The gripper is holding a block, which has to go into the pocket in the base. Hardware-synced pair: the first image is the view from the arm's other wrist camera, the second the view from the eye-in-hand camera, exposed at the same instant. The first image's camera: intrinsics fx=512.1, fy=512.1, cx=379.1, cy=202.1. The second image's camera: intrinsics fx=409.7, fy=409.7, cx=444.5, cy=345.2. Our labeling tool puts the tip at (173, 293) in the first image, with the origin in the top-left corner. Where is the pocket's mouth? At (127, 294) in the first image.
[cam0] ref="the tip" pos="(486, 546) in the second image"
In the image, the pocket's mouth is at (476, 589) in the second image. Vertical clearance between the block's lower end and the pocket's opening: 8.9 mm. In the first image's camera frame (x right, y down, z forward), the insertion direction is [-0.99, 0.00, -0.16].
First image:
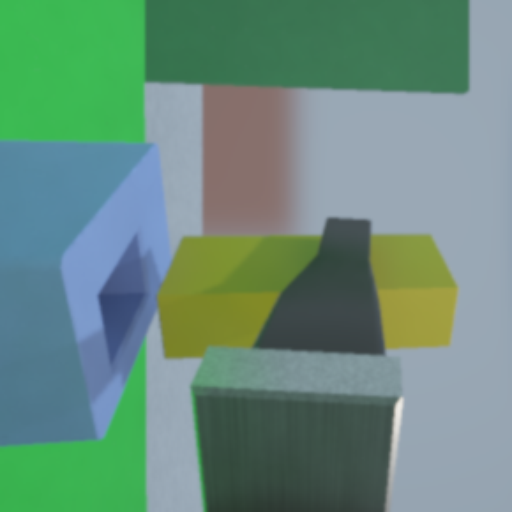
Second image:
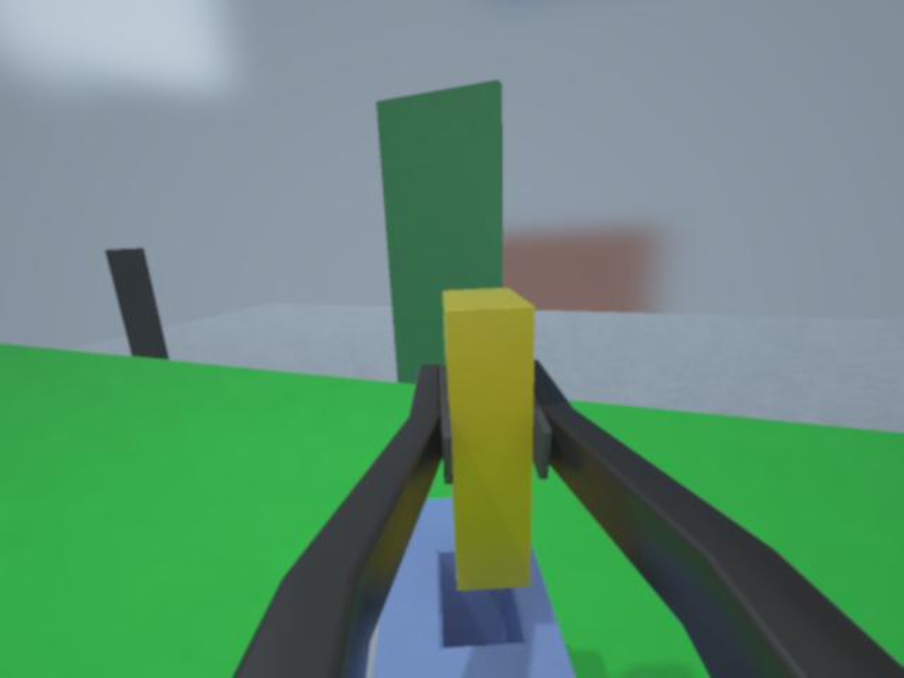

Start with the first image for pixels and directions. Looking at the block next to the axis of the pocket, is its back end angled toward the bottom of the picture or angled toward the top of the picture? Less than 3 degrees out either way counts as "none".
none
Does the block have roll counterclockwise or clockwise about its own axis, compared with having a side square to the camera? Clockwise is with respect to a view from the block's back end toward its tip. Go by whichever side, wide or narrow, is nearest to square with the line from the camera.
counterclockwise
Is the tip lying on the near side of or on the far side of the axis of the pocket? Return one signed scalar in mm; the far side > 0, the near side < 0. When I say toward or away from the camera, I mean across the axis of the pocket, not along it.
6.3
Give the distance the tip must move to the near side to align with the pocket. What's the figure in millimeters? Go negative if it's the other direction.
6.3
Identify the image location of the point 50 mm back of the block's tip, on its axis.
(369, 288)
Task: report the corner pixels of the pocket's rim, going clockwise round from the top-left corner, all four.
(140, 229), (149, 292), (113, 370), (99, 296)
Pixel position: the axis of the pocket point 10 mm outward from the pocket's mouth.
(172, 293)
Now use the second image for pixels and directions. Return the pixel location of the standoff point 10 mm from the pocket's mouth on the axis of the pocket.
(475, 558)
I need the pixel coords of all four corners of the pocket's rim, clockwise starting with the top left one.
(439, 550), (502, 546), (524, 639), (442, 645)
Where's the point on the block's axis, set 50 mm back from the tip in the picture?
(483, 376)
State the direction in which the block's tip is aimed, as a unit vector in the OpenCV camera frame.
[0.04, 0.96, 0.26]
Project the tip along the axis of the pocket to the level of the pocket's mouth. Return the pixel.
(486, 572)
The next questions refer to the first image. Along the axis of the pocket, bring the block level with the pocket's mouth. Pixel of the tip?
(136, 294)
